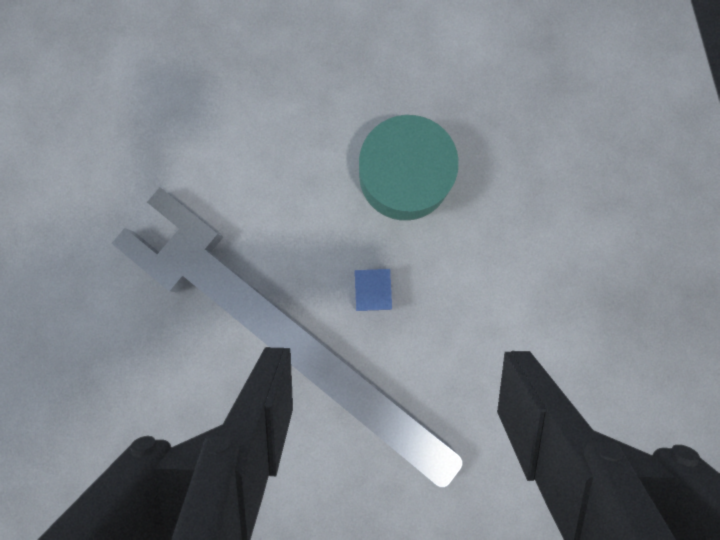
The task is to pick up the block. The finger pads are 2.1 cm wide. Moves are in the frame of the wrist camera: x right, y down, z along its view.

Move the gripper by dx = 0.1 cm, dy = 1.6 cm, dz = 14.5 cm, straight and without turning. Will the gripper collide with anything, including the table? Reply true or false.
true
